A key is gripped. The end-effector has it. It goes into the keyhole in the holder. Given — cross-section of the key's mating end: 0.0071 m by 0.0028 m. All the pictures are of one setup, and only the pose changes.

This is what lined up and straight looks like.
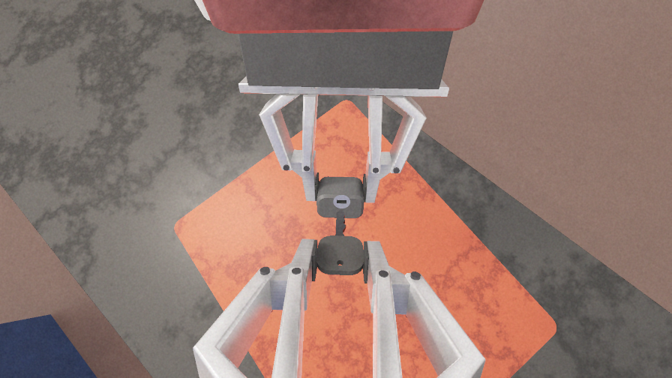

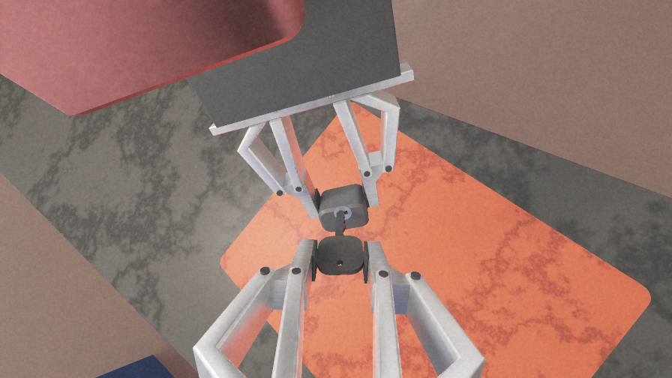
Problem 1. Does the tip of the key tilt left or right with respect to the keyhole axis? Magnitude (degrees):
0°

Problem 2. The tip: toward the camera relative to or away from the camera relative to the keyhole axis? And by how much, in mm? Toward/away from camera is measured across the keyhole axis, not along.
toward, 3.1 mm
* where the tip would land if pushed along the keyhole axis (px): x=341, y=209
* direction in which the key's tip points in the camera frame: [0.03, -0.56, 0.83]

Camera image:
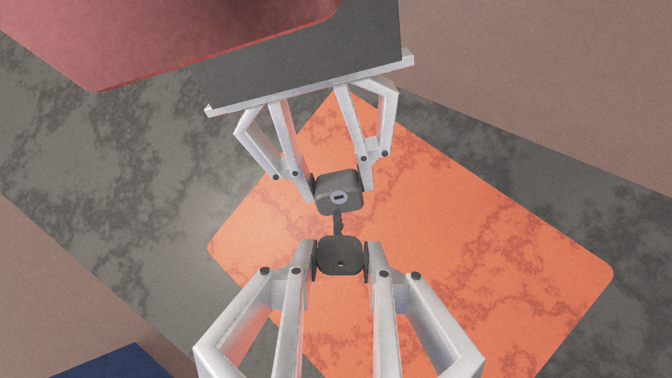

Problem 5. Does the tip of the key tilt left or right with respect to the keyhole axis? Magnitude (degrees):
left, 1°

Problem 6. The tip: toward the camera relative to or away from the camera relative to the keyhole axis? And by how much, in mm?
away, 2.5 mm
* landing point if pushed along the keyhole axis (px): x=337, y=200
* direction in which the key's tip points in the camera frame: [-0.03, -0.60, 0.80]

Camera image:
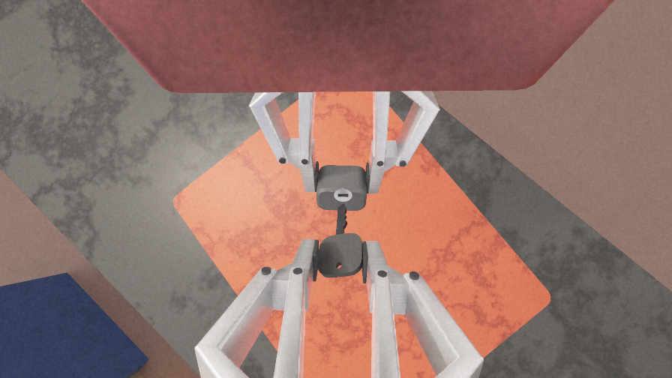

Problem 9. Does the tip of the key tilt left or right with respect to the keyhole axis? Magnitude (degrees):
right, 2°

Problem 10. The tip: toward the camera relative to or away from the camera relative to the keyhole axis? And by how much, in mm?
away, 4.2 mm
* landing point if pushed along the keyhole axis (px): x=343, y=199
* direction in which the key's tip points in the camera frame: [0.06, -0.69, 0.72]

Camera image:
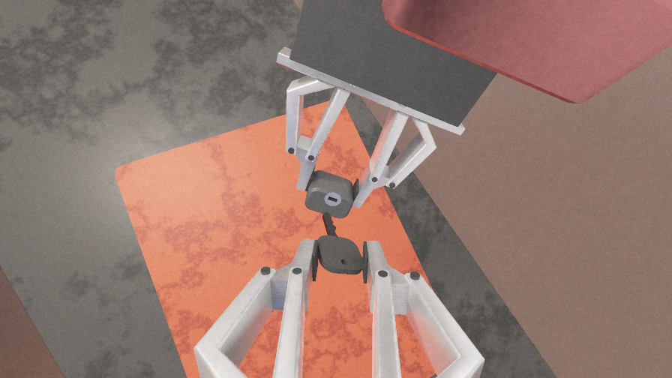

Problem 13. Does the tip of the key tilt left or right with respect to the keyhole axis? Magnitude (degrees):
left, 15°

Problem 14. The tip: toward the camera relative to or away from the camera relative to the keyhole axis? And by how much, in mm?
away, 1.2 mm
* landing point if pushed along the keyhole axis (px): x=327, y=200
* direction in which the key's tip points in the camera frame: [-0.23, -0.53, 0.82]
